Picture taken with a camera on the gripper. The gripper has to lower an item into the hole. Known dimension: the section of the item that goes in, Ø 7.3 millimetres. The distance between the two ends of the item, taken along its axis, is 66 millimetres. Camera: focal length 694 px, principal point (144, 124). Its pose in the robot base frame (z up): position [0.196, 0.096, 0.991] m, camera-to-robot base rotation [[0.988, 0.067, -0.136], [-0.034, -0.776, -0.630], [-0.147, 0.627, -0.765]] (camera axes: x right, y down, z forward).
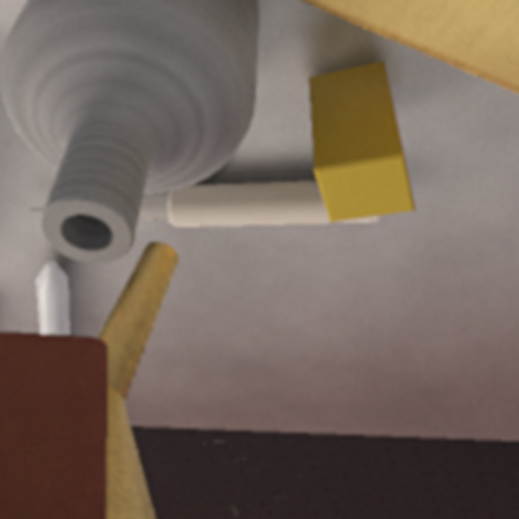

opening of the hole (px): (86, 233)
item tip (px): (161, 254)
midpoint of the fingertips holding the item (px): (53, 484)
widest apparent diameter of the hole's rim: 54 px
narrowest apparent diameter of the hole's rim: 35 px
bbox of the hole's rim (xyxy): [60, 214, 113, 251]
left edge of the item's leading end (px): (144, 247)
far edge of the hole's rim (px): (83, 250)
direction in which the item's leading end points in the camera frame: [0.34, -0.58, 0.74]
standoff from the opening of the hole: 1.1 mm
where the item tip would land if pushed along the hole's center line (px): (162, 249)
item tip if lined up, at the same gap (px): (85, 238)
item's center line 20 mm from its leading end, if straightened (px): (143, 366)

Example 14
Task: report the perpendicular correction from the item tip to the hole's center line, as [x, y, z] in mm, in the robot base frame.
[-12.4, 2.2, 0.0]

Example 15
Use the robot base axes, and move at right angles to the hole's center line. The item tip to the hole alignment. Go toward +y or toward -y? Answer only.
+y

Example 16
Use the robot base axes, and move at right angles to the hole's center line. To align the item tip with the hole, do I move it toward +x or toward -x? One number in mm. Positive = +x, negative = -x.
-12.4

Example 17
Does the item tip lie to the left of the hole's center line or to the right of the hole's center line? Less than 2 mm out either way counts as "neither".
right

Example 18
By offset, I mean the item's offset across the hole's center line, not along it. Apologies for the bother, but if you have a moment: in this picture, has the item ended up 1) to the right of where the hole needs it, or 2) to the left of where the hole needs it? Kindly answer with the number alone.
1

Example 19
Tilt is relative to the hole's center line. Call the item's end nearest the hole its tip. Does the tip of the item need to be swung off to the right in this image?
No.

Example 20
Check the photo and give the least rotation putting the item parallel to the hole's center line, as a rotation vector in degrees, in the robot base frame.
[2, 12, 0]

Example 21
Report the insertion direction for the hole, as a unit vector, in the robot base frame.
[0.00, 0.00, -1.00]
